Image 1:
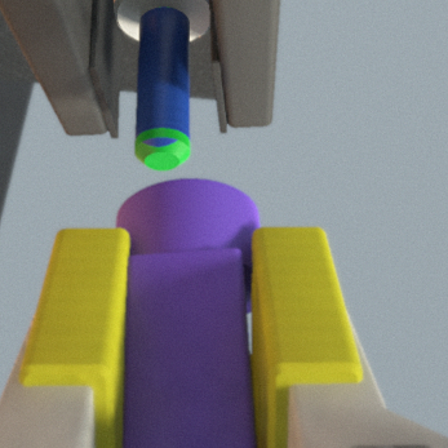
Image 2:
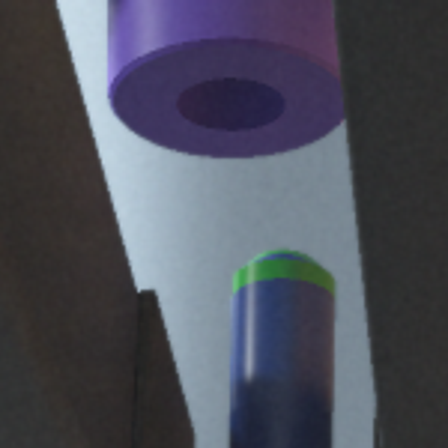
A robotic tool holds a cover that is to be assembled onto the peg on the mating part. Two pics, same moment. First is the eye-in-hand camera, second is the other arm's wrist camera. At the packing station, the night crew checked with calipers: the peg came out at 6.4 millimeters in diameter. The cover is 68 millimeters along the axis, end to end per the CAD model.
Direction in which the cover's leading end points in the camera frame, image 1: [-0.04, -0.70, 0.71]
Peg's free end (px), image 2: (284, 265)
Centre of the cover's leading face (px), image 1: (187, 217)
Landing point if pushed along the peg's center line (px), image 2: (227, 241)
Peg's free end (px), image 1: (162, 161)
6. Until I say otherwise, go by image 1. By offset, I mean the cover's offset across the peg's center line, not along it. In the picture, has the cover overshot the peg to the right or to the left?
It has overshot to the right.
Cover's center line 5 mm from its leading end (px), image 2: (230, 27)
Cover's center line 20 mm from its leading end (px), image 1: (193, 408)
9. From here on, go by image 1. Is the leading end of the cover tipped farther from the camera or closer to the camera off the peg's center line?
Farther
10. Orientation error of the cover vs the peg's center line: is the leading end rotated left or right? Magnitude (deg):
Left, 1.3°
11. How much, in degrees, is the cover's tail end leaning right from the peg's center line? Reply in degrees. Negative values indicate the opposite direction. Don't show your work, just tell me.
1.3
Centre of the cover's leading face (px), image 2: (231, 105)
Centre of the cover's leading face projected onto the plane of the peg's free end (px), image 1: (187, 145)
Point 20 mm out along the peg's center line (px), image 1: (159, 335)
